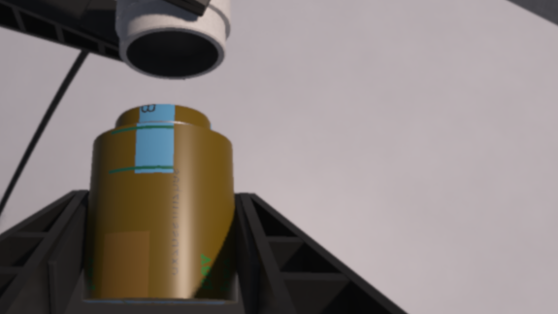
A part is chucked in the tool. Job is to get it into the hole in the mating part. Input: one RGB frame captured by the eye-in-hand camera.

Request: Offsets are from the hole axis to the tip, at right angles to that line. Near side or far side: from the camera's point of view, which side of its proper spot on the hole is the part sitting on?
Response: Near side
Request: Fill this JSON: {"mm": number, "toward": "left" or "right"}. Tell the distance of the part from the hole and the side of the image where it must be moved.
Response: {"mm": 1.8, "toward": "right"}
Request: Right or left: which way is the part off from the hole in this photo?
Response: It's off to the left.
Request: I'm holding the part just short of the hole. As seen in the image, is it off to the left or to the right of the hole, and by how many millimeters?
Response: To the left, 1.8 mm
